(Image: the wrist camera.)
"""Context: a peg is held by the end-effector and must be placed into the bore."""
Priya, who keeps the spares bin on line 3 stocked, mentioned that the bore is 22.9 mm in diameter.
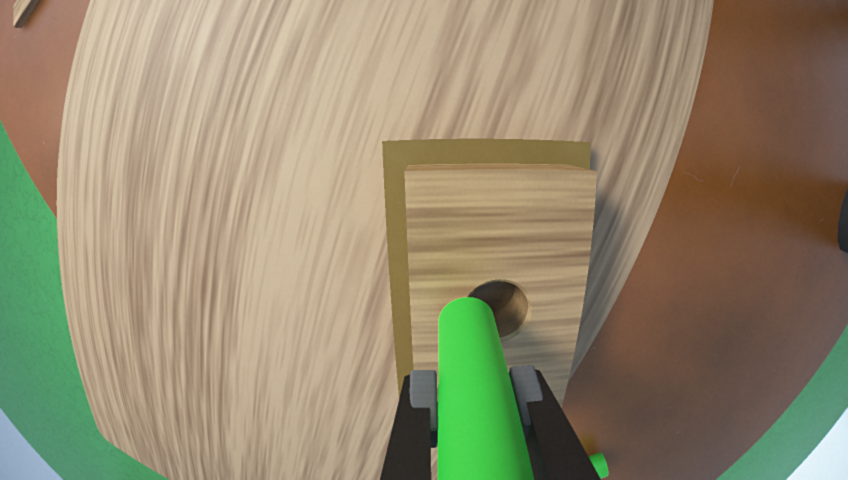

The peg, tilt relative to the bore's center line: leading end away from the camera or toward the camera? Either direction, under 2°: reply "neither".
neither
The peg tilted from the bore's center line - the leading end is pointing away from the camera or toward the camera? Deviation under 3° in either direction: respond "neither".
neither
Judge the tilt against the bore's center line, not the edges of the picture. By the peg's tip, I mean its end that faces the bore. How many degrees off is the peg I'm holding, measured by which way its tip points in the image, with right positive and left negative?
2.4°
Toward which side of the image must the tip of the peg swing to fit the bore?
Left
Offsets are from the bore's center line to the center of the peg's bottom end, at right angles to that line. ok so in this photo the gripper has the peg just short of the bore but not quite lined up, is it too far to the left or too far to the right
too far to the left
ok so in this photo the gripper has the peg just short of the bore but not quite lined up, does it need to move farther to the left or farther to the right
farther to the right
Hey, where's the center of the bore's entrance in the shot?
(497, 312)
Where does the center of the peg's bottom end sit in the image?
(466, 321)
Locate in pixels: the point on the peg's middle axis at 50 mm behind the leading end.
(480, 440)
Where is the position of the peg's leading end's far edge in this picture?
(473, 343)
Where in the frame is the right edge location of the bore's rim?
(528, 302)
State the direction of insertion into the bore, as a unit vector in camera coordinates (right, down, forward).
[0.00, -0.28, 0.96]
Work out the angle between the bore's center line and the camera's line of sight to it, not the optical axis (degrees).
30.6°
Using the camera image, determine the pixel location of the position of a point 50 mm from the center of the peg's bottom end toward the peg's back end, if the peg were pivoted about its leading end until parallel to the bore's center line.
(489, 435)
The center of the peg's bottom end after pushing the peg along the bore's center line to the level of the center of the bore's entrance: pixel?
(464, 313)
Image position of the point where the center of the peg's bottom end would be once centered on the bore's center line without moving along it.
(500, 320)
